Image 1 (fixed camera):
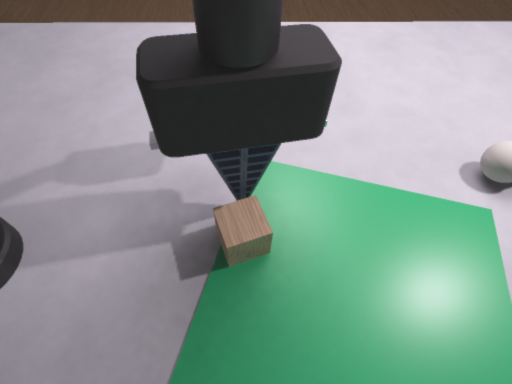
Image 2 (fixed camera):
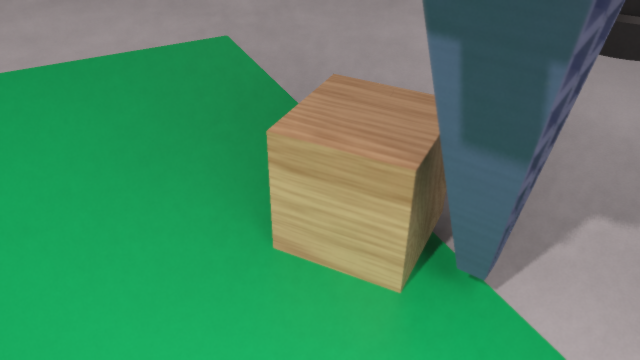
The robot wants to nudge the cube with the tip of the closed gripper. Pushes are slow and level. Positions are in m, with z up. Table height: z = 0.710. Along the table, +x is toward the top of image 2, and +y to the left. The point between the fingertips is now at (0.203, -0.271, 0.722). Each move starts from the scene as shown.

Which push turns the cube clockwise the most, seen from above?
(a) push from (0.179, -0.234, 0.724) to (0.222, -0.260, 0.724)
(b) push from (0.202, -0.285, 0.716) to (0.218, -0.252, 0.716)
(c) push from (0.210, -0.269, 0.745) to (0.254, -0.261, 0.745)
(b)

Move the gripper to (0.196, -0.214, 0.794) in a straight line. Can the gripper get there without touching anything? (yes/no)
no

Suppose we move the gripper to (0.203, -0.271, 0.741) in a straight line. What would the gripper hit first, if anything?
Nothing
